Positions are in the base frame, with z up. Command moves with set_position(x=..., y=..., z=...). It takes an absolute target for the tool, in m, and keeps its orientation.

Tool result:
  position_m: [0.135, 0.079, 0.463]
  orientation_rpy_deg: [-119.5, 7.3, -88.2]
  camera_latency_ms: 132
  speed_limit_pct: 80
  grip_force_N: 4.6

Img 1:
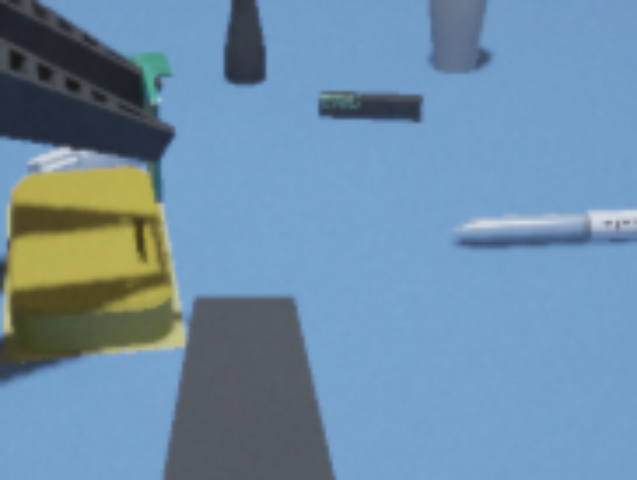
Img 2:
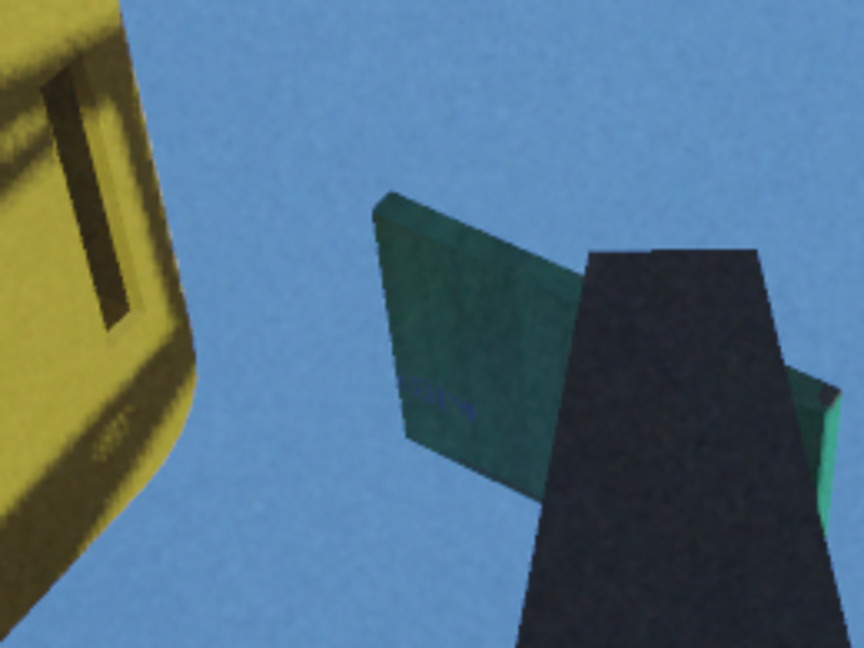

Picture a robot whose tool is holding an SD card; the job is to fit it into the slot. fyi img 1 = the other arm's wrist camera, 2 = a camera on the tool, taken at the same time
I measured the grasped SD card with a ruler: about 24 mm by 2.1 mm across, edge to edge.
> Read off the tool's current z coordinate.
0.463
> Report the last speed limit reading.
80%
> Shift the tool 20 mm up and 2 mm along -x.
set_position(x=0.133, y=0.079, z=0.483)
